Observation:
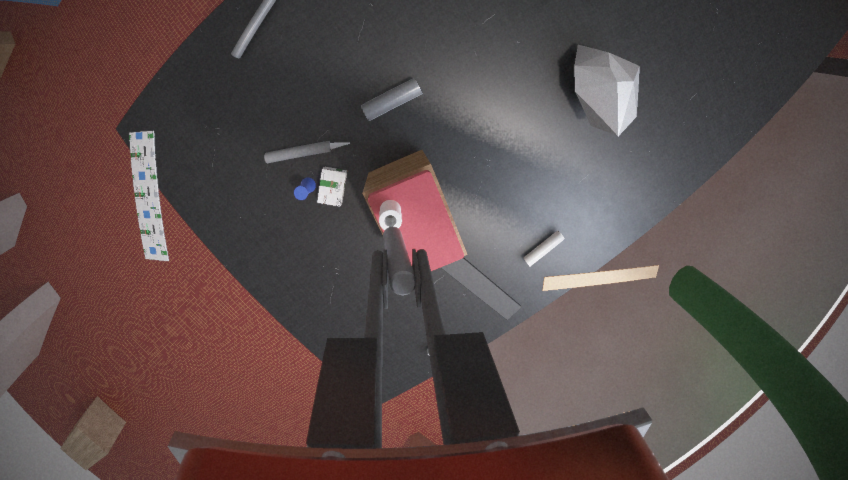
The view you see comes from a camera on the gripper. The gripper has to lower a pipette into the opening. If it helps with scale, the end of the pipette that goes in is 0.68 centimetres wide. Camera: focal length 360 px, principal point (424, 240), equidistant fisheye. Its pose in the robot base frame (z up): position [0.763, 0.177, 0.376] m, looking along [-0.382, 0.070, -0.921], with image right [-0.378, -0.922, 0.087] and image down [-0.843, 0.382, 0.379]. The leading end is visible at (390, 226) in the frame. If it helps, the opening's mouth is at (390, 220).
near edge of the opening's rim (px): (390, 214)
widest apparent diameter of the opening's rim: 13 px
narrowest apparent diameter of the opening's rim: 12 px
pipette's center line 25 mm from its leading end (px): (392, 237)
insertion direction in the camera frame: [-0.09, -0.38, 0.92]
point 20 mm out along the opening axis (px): (390, 230)
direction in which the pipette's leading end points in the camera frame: [-0.15, -0.31, 0.94]
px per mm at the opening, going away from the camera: 1.3
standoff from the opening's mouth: 26.4 mm
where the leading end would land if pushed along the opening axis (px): (390, 213)

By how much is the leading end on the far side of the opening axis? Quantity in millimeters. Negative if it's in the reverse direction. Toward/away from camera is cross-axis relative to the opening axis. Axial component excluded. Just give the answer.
-5.6

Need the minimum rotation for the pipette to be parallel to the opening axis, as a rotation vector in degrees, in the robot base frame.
[-5, -3, 0]

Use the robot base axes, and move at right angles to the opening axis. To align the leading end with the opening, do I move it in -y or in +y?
+y

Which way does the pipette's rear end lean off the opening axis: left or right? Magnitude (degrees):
right, 3°

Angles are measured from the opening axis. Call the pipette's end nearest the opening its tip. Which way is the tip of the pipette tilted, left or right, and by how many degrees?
Left, 3 degrees

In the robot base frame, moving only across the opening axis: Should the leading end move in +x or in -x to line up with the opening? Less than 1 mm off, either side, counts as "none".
-x

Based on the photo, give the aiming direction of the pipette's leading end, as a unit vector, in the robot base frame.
[-0.05, 0.09, -1.00]

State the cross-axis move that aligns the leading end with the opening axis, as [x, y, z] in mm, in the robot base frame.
[-5.1, 2.3, 0.0]

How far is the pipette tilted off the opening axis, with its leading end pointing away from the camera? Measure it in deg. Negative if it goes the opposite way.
4

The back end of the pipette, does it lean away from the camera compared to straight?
No
